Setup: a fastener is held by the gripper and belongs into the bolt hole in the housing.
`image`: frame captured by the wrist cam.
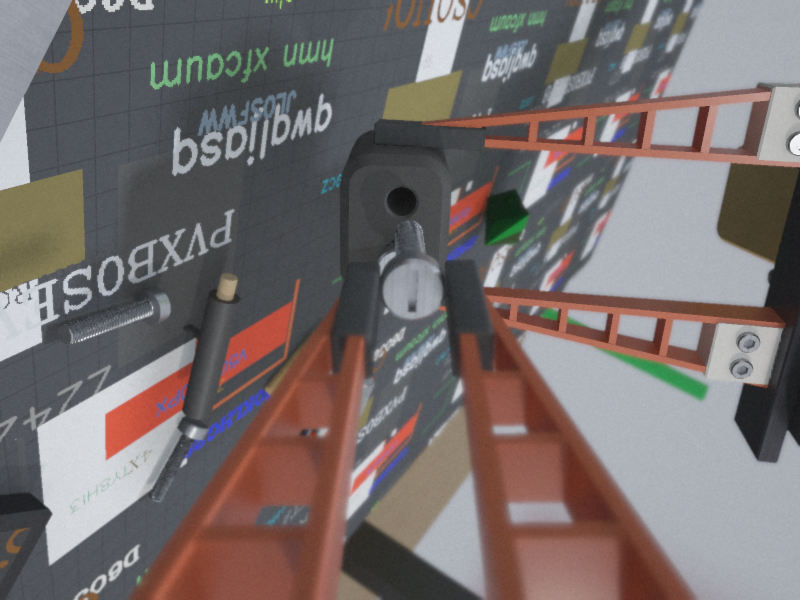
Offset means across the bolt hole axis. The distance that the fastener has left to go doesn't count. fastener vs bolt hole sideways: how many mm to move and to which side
2 mm, left

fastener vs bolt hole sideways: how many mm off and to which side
2 mm, right

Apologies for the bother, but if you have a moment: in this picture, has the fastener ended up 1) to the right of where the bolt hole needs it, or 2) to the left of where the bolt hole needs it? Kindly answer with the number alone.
1
